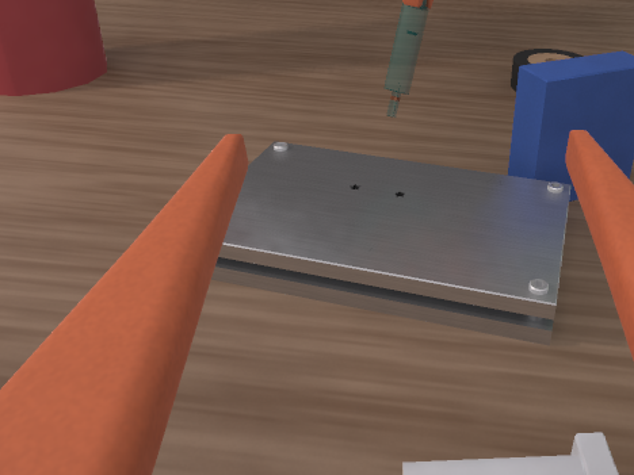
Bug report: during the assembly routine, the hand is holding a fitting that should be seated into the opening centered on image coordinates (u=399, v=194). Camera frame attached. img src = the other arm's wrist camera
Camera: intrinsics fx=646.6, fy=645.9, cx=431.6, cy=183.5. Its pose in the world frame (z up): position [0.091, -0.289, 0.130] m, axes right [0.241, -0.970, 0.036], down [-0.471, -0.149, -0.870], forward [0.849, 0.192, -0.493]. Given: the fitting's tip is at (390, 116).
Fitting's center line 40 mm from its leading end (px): (414, 10)
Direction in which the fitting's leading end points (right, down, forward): [-0.23, 0.95, 0.18]
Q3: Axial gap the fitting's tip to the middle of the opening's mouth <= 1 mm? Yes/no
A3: No
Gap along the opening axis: 16.0 mm
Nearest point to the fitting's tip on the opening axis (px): (400, 153)
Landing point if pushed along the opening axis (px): (390, 154)
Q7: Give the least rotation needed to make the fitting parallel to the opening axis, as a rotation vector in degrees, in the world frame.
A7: [-7, -20, 0]
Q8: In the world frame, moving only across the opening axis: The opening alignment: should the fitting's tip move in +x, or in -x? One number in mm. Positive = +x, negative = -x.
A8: -28.6
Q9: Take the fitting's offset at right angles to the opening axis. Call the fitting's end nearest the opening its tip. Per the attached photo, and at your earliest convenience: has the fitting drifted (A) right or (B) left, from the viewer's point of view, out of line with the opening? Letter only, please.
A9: B
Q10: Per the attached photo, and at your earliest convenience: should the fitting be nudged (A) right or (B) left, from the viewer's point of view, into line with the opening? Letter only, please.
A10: A
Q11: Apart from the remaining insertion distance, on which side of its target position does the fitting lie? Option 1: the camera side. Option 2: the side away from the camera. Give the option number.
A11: 2
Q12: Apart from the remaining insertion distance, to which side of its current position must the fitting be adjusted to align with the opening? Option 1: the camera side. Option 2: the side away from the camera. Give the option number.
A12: 1
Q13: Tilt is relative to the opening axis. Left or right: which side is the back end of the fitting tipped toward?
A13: Right
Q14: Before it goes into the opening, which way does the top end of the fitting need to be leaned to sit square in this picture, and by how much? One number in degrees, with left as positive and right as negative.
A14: 12°
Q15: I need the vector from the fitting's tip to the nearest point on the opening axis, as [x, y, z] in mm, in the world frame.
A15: [-28.6, -12.2, 0.0]
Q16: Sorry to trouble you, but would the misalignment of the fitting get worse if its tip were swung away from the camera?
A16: No
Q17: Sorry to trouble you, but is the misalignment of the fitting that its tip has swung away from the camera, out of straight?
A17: No
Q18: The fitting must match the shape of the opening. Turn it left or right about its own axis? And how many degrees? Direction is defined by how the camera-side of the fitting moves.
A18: Can't tell exactly from this view: probably between 30° left and 28° right. A closer look or another angle would help.
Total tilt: 22°
